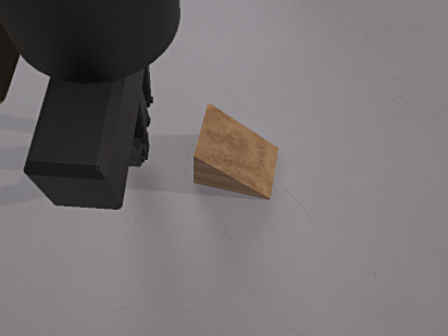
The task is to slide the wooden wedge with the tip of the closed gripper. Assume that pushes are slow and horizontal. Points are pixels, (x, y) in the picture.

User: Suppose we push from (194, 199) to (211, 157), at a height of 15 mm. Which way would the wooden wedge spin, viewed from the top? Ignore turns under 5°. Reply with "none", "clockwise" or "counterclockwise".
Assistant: clockwise
